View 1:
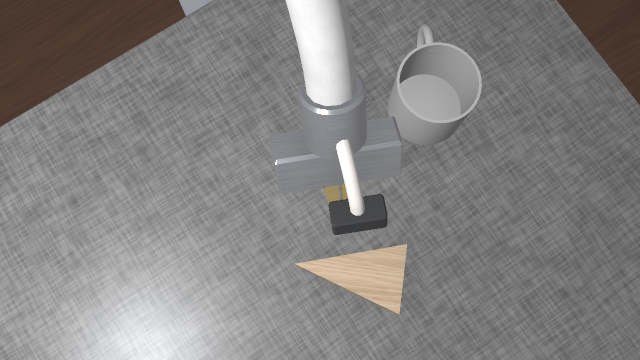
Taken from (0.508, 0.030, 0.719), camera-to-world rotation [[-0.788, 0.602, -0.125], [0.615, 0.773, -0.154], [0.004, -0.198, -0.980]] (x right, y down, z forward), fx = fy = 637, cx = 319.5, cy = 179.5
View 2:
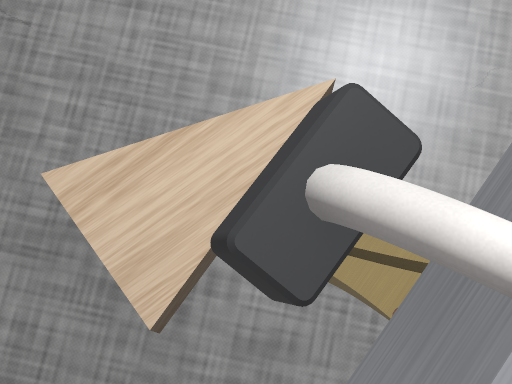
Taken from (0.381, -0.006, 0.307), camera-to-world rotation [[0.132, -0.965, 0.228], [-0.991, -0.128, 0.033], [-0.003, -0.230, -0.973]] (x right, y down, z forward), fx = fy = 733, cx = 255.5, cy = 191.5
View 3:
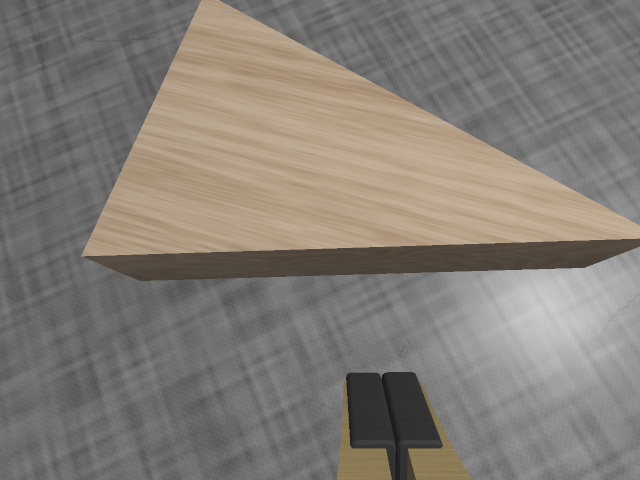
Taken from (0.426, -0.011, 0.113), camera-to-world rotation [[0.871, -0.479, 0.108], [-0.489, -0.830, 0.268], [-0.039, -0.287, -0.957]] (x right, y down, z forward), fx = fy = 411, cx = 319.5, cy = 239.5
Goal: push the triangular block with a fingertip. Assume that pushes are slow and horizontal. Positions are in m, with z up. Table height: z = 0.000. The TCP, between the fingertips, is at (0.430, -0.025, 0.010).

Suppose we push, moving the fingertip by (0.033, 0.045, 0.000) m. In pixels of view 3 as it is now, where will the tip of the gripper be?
(396, 189)

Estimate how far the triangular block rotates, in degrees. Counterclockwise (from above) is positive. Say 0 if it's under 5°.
27

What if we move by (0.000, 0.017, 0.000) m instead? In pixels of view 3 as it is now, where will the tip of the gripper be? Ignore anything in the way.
(343, 343)
